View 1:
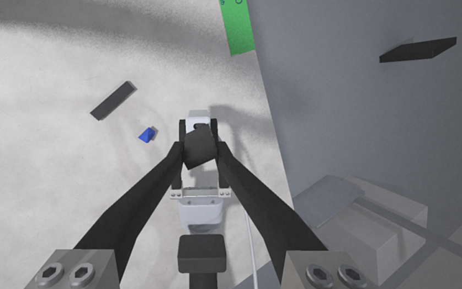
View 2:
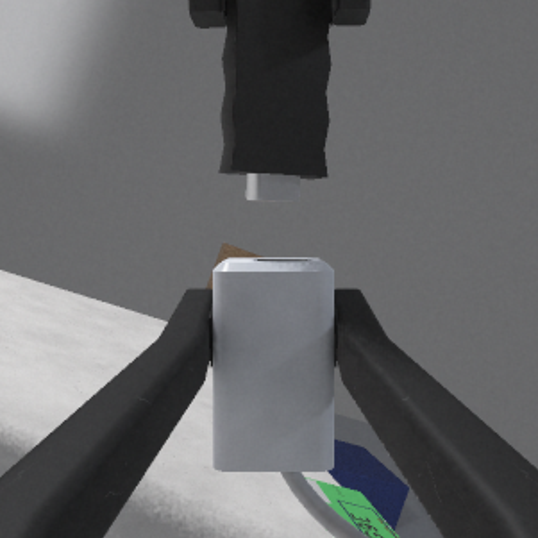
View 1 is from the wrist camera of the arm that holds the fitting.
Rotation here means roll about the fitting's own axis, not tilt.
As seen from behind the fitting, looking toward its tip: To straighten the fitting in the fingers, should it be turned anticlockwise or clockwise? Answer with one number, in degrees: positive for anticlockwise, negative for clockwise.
-25.3
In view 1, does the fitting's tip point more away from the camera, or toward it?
Away
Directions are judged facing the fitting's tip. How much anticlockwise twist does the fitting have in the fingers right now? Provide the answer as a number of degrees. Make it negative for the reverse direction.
-25.3
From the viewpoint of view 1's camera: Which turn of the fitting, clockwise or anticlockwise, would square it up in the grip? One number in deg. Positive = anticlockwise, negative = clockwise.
-25.3
